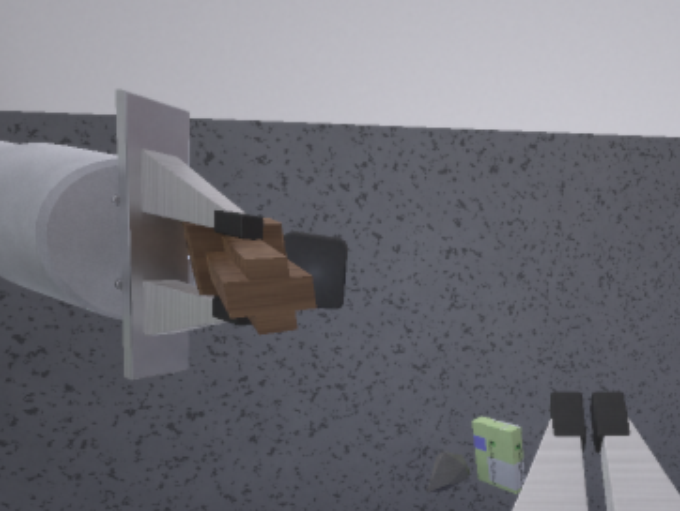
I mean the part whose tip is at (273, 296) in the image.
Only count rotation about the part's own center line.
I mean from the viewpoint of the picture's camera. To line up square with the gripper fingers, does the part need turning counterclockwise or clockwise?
clockwise
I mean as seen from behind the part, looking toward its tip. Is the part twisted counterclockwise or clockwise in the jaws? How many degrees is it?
10.5 deg clockwise
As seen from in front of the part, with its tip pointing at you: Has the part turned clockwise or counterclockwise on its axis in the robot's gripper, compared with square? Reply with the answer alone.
counterclockwise
